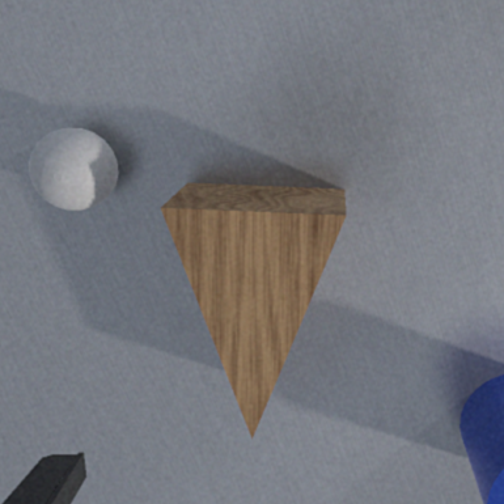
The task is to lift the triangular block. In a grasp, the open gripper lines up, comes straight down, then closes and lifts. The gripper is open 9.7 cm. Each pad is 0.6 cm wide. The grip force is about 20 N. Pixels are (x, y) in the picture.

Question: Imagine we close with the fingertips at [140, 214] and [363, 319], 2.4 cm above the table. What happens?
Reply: It's held firmly, and lifts cleanly.
